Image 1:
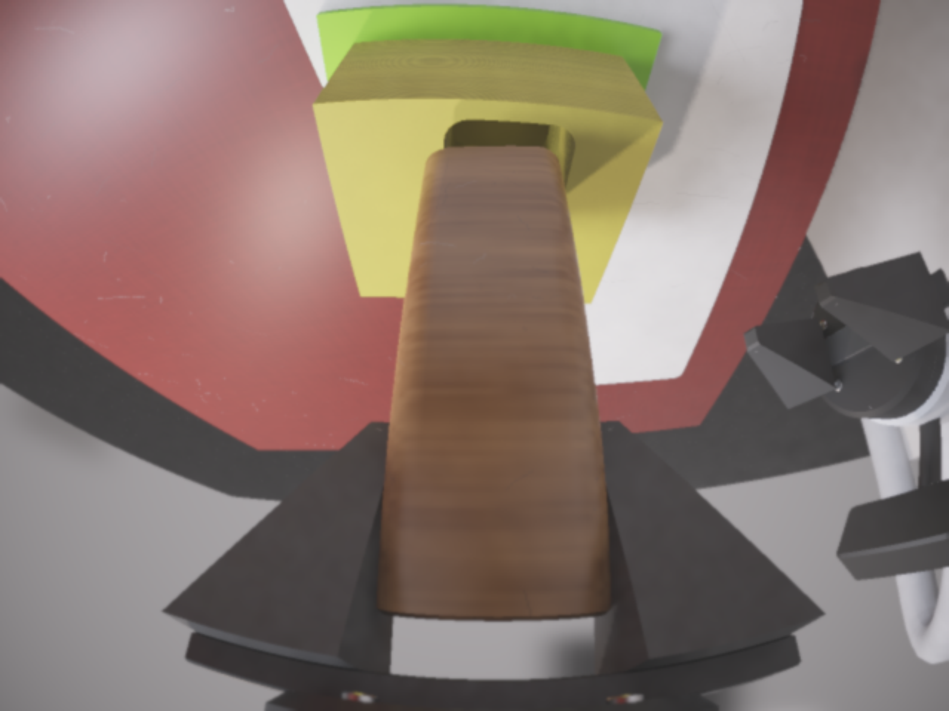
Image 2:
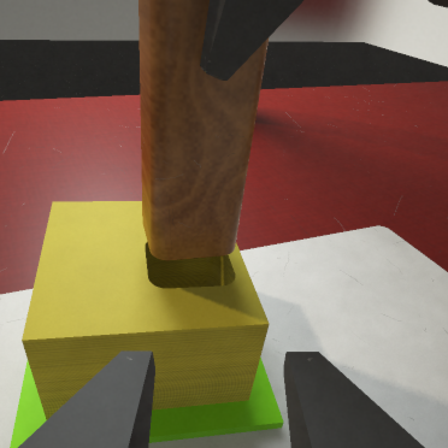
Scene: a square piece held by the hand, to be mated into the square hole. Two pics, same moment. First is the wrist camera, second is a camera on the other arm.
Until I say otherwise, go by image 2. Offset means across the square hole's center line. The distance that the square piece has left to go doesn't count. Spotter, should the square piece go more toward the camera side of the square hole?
Yes
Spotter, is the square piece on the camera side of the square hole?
No
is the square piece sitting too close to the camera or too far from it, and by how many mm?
too far from the camera, 4 mm
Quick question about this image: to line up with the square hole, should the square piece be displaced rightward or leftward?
It should be displaced rightward.
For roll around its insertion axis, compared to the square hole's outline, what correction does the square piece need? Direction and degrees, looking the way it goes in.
Clockwise 5°
